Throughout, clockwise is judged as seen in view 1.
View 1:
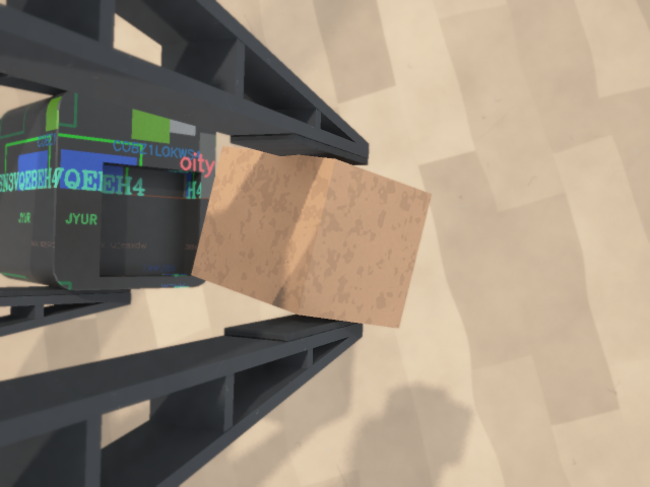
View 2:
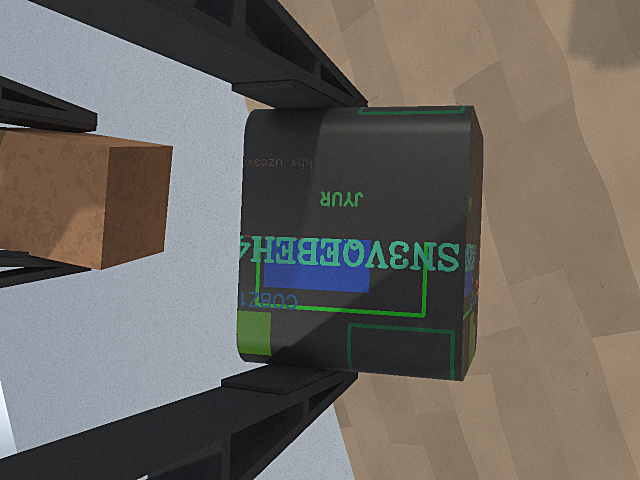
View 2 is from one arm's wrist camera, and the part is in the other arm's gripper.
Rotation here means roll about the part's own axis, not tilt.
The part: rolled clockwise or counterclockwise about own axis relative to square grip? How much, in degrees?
clockwise, 9°
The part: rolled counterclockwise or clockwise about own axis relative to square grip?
clockwise
